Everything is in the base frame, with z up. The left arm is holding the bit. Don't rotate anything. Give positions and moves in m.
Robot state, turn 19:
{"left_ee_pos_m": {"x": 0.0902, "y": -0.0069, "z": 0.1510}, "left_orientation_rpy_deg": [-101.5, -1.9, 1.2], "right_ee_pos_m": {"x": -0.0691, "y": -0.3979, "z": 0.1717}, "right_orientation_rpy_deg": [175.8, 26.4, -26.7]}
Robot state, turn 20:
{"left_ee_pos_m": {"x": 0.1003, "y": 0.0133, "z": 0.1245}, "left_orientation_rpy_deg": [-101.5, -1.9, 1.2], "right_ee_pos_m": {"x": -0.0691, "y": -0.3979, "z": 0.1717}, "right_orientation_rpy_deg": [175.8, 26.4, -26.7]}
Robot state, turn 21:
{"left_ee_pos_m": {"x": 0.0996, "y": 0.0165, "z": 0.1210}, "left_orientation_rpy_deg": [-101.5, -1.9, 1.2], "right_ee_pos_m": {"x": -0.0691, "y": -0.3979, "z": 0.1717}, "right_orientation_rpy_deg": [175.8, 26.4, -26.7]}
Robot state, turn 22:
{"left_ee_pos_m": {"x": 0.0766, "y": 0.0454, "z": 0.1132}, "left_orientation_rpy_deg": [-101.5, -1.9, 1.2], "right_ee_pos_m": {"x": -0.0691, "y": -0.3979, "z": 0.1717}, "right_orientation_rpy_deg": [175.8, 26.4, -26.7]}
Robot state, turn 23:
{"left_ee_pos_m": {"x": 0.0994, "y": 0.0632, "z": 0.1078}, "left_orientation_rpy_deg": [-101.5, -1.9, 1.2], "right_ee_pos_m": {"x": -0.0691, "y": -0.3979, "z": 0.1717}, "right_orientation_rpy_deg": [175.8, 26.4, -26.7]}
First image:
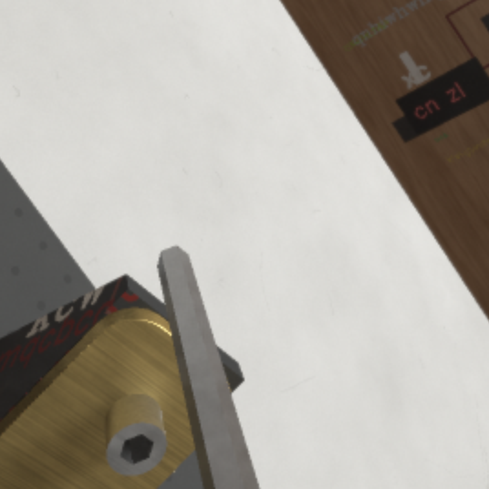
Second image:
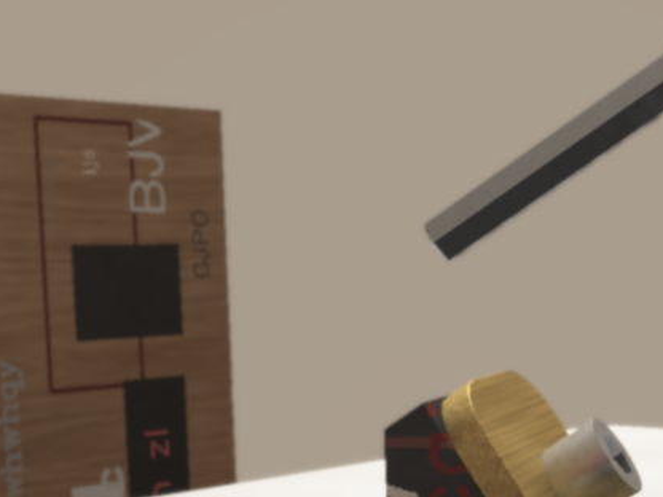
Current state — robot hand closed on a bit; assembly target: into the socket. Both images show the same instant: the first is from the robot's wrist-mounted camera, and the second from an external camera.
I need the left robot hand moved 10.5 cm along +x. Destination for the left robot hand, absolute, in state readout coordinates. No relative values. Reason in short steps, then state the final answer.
Now at {"x": 0.0994, "y": 0.0632, "z": 0.1078}
Move by {"x": 0.1050, "y": 0.0000, "z": 0.0000}
x: 0.0994 + 0.1050 = 0.2044
y: 0.0632 + 0.0000 = 0.0632
z: 0.1078 + 0.0000 = 0.1078
So: {"x": 0.2044, "y": 0.0632, "z": 0.1078}
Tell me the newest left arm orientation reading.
[-101.5, -1.9, 1.2]
